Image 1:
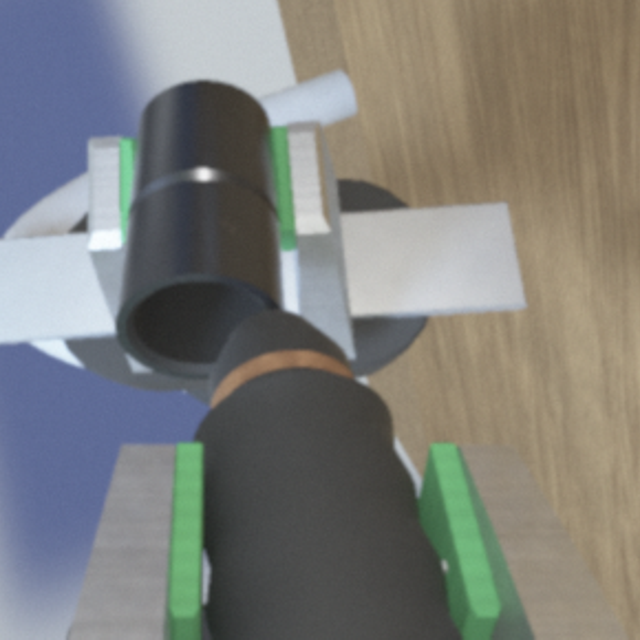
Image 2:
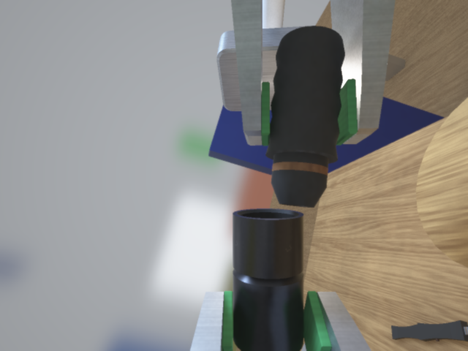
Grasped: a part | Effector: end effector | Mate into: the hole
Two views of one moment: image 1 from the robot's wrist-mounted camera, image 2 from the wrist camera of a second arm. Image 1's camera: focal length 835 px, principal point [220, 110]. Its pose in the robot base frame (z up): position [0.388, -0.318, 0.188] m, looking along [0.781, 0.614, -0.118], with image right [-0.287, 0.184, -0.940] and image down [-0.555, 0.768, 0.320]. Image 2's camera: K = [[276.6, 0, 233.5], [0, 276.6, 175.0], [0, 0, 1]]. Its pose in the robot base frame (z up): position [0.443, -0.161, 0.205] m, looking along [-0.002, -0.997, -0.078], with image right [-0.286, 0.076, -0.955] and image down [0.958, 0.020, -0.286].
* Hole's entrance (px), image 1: [200, 330]
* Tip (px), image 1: [271, 341]
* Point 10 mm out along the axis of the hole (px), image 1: [199, 407]
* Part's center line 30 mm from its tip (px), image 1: [327, 605]
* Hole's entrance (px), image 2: [267, 213]
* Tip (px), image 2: [296, 205]
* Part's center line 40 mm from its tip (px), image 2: [307, 73]
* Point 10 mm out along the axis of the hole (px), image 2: [267, 178]
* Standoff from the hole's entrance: 2 mm
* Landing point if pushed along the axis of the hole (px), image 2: [296, 213]
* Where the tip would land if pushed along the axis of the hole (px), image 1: [270, 326]
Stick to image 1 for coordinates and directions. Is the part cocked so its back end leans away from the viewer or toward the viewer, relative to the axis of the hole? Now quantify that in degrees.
Toward, 9°
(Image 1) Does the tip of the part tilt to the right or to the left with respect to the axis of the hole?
Left
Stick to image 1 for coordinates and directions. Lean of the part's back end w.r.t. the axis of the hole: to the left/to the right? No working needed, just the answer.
Right
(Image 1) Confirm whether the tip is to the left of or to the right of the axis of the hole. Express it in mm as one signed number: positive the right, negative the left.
8
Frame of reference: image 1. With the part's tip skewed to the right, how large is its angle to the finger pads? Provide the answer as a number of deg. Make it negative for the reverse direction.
-6
